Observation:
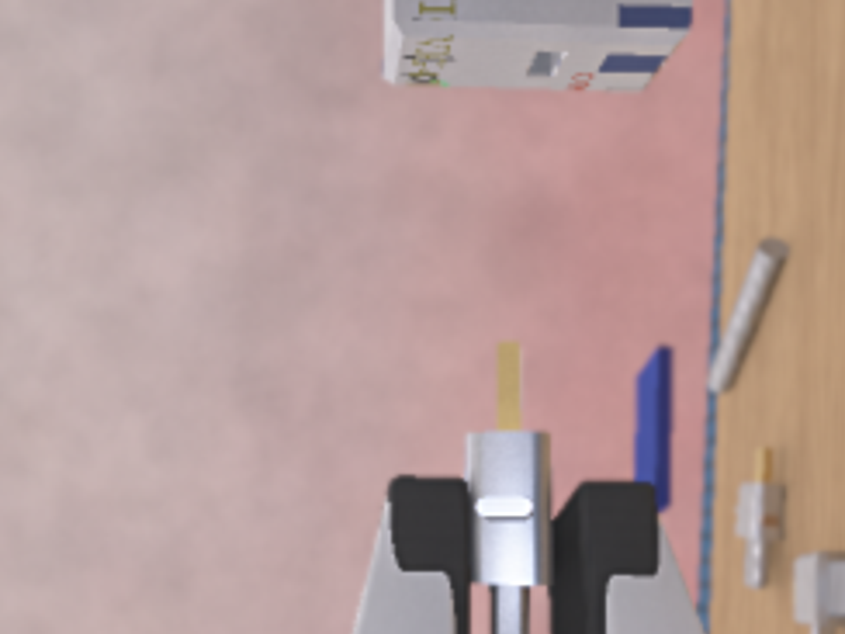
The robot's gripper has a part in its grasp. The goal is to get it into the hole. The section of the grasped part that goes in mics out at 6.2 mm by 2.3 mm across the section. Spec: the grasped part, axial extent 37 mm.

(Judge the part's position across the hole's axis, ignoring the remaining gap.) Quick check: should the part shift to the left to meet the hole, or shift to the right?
It should shift to the right.
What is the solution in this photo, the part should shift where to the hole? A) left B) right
B
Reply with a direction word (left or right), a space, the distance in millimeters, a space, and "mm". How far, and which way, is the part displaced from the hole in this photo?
left 3.1 mm
